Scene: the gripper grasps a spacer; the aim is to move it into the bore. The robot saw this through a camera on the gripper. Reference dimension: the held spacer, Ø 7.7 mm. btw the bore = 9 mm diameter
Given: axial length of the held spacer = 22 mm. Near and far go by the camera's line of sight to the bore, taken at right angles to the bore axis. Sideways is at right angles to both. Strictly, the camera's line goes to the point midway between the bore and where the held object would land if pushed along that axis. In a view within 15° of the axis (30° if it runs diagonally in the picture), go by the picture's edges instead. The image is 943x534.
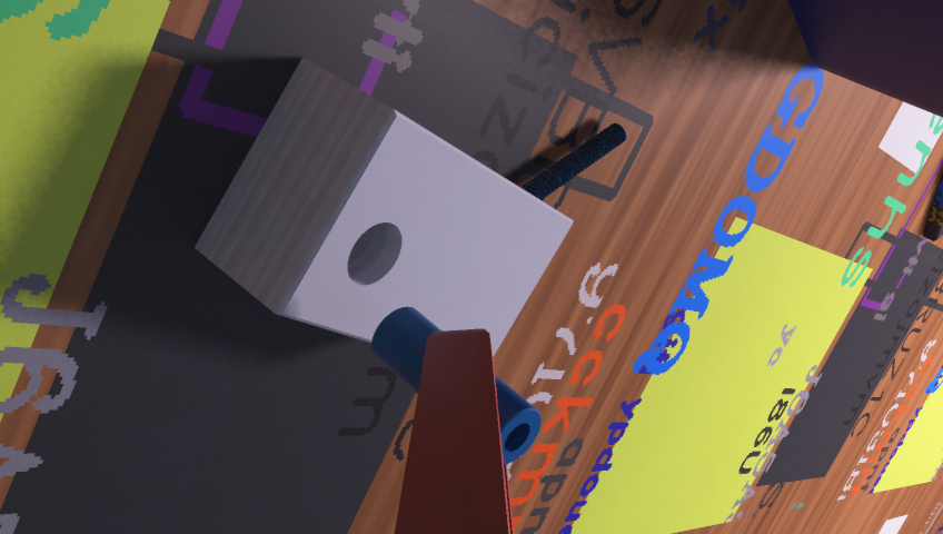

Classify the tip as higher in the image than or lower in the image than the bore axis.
lower
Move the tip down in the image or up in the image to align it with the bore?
up
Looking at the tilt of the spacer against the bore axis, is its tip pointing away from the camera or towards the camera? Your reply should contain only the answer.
away
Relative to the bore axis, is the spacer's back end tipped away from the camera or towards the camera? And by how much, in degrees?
towards, 2 degrees
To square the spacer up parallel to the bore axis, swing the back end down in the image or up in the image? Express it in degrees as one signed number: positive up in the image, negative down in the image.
3
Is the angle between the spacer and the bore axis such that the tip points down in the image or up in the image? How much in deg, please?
up, 3 degrees
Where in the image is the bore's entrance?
[375, 254]
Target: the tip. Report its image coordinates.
[396, 333]
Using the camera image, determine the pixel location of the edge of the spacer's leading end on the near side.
[380, 322]
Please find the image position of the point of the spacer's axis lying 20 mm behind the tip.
[502, 425]
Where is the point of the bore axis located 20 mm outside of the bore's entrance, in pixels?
[484, 331]
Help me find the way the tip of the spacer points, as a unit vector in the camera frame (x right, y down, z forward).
[-0.64, -0.48, 0.60]
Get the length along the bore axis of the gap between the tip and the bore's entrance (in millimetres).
8.3 mm
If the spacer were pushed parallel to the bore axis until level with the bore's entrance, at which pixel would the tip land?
[354, 301]
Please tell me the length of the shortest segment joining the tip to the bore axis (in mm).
6.9 mm
